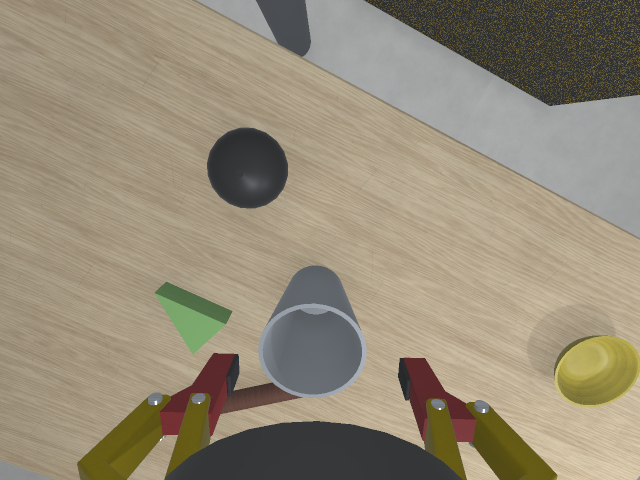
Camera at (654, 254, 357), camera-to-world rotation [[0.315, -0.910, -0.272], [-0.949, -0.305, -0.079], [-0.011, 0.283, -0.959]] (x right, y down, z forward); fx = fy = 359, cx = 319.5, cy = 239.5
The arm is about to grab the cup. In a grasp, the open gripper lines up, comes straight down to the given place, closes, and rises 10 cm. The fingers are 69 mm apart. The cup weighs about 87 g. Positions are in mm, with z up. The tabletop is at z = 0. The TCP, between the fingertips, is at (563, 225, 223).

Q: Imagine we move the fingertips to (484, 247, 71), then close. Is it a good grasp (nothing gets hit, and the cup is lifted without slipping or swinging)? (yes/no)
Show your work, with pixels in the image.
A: Open fingertips: (231, 324) and (308, 326)
Their height above the table: 71 mm
Way in: clear.
The fingers overlap it by 43 mm from their tips.
Width at the pads: 8 mm
Once gripped, the pads press on it about 10° from head-on.
Weight: about 87 g
Center of mass: (314, 315), 38 mm horizontally from the middle of where it's gripped
The pads can hold that.
Answer: yes
